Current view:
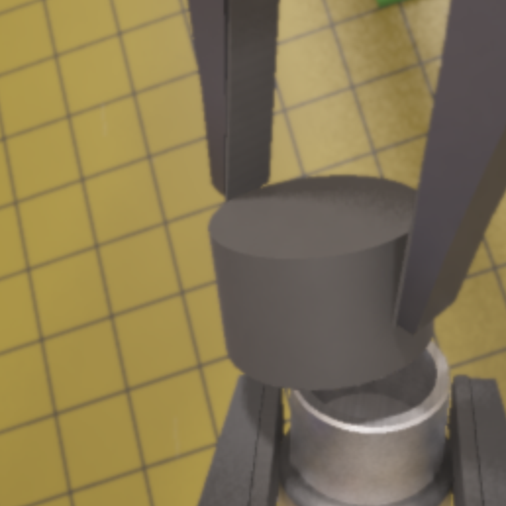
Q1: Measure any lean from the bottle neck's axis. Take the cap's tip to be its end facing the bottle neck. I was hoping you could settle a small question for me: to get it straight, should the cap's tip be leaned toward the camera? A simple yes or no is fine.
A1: No
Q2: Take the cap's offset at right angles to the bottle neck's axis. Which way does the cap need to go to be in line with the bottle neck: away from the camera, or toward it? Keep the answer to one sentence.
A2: It needs to go toward the camera.
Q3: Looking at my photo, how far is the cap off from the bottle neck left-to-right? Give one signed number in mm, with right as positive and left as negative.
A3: -5.8 mm
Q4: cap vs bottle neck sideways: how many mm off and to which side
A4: 5.8 mm, left
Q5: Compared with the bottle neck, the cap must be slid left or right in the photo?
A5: Right
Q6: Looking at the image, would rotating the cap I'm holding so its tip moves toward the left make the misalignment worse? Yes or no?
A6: No
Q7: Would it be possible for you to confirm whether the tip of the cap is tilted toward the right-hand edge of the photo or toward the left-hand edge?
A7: It is tilted toward the right-hand edge.
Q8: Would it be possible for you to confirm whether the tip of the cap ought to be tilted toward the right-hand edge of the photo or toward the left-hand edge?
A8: It ought to be tilted toward the left-hand edge.
